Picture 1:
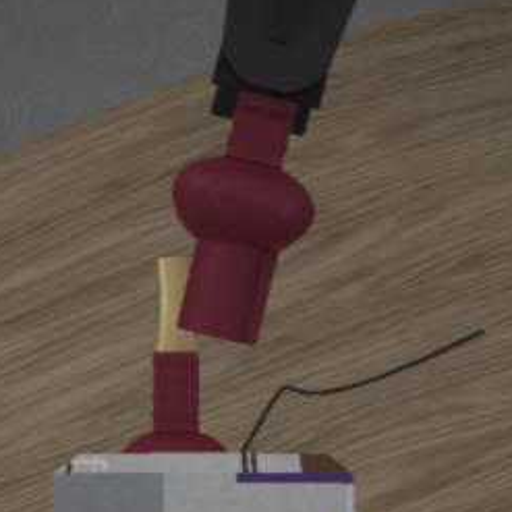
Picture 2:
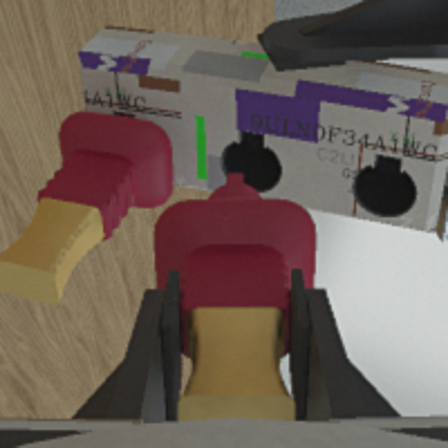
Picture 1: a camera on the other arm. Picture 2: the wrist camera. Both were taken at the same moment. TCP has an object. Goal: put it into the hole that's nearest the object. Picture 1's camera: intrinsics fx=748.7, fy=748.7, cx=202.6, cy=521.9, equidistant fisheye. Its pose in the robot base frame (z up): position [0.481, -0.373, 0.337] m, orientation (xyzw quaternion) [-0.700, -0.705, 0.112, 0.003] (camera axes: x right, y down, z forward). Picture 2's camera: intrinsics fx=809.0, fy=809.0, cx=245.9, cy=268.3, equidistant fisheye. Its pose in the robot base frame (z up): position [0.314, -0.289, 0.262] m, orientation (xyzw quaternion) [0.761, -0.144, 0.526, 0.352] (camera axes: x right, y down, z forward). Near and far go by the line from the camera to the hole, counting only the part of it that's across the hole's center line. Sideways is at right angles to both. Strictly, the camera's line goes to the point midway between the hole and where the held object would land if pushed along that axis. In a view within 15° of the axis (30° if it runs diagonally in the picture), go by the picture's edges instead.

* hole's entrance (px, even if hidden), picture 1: (169, 485)
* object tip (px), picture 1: (210, 335)
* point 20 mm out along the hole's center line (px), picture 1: (170, 369)
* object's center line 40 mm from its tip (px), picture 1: (265, 110)
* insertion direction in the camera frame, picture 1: [0.00, 1.00, -0.04]
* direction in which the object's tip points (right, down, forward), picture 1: [-0.23, 0.94, 0.26]
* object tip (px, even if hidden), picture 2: (234, 209)
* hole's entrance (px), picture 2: (251, 166)
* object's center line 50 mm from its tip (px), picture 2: (235, 351)
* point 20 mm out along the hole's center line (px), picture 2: (223, 218)
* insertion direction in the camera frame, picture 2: [0.29, -0.63, 0.72]
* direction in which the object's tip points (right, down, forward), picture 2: [-0.01, -0.47, 0.88]
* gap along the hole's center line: 24.7 mm
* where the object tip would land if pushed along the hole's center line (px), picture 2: (268, 144)
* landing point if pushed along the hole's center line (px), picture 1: (210, 483)
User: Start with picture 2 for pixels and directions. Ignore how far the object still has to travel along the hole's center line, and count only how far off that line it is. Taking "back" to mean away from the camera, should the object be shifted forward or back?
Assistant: back
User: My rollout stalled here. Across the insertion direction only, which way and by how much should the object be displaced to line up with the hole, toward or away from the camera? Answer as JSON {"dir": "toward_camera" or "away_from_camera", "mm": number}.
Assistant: {"dir": "away_from_camera", "mm": 7.8}
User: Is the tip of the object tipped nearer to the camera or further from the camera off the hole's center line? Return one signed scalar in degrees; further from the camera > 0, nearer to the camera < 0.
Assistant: 19.3
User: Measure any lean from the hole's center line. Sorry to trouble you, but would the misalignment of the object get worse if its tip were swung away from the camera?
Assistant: Yes
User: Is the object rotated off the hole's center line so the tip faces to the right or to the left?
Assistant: left
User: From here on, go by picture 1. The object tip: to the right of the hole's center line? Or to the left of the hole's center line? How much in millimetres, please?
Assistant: right, 6.7 mm
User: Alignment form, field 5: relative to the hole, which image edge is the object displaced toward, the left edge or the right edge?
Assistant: Right edge
